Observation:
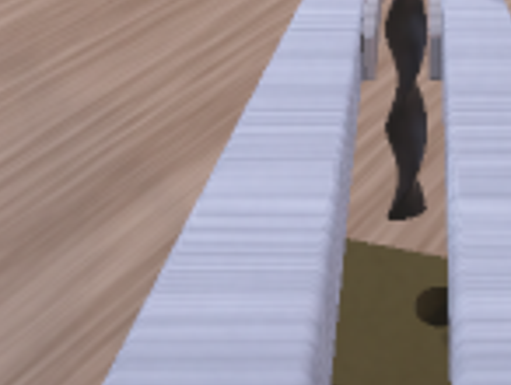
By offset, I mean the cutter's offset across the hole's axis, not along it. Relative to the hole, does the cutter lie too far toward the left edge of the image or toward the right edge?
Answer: It lies too far toward the left edge.
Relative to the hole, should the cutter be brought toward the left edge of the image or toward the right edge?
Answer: It should be brought toward the right edge.
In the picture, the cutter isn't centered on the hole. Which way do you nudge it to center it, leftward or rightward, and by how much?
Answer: Rightward, 5 mm
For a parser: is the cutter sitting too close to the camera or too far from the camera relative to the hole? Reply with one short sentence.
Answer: It is too far from the camera.
